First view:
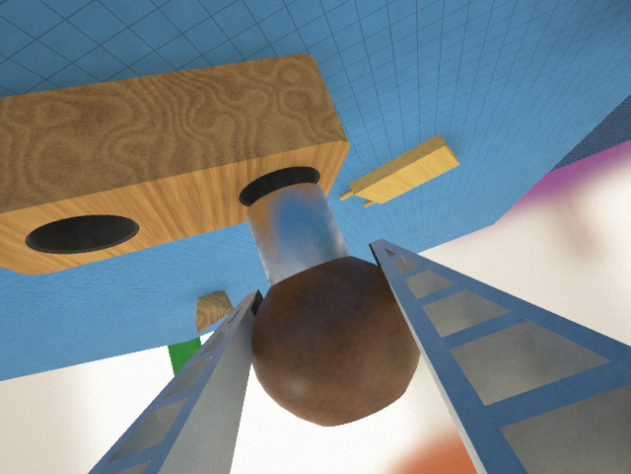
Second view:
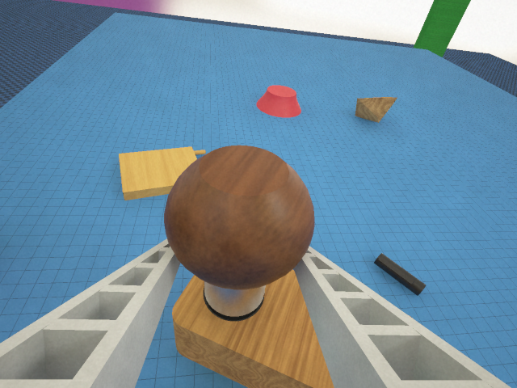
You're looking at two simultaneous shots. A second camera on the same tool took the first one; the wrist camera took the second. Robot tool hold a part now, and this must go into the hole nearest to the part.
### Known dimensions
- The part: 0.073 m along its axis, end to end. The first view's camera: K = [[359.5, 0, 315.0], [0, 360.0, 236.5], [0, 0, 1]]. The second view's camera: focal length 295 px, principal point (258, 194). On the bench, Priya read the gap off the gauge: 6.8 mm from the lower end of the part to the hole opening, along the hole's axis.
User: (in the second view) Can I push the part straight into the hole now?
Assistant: No. Tilt the part's tail end 2° right, pivoting on its tip. Move the part 3.2 mm away from the camera. Then push it straight in.
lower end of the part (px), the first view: (284, 202)
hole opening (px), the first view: (280, 188)
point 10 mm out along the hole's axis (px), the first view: (288, 212)
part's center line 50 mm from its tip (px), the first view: (334, 333)
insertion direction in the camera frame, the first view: [-0.33, -0.92, 0.24]
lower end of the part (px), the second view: (234, 289)
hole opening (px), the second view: (234, 291)
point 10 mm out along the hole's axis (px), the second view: (235, 280)
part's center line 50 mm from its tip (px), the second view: (240, 216)
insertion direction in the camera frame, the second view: [-0.13, 0.75, 0.64]
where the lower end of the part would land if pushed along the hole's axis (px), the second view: (233, 297)
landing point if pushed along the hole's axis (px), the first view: (278, 185)
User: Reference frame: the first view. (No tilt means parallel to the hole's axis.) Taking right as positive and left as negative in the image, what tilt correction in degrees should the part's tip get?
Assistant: 2°
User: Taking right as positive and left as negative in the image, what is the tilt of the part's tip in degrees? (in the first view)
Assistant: -2°
